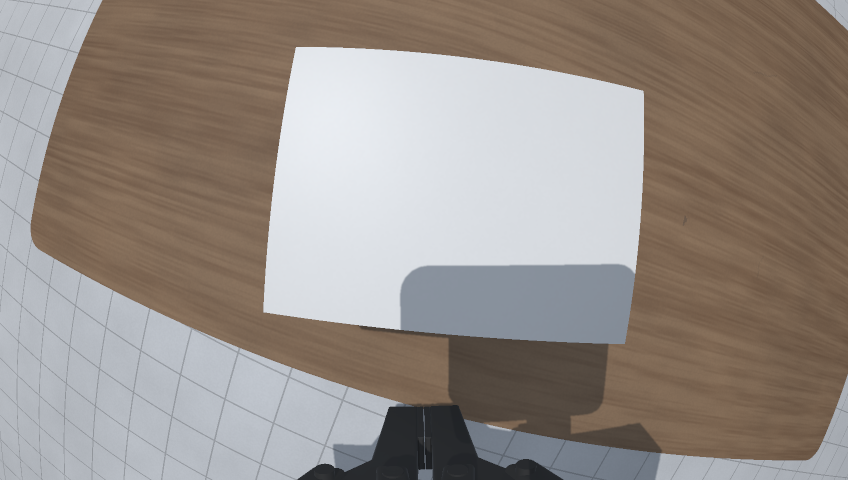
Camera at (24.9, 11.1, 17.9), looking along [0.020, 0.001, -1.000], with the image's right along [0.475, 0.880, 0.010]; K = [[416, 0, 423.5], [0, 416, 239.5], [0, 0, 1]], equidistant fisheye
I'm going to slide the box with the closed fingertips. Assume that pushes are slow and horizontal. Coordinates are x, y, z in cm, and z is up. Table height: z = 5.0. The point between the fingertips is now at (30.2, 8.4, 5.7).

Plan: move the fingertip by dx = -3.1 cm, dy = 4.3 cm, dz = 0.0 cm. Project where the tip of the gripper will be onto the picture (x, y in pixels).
(499, 270)

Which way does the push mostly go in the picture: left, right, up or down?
up

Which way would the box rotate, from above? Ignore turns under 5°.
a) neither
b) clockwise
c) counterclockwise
c
